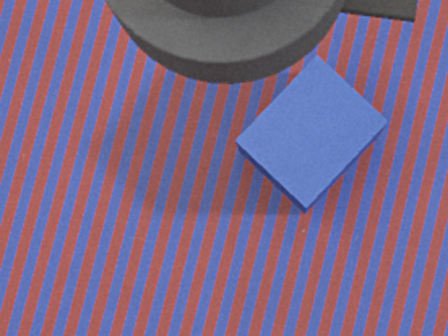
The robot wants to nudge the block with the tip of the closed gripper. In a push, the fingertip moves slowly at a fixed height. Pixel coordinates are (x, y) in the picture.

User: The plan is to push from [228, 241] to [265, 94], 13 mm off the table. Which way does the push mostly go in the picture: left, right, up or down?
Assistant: up

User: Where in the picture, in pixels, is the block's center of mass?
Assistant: [310, 137]

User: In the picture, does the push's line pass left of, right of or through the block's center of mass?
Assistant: Left of it

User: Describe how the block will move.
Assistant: It slides, and turns clockwise by about 50° (seen from above).
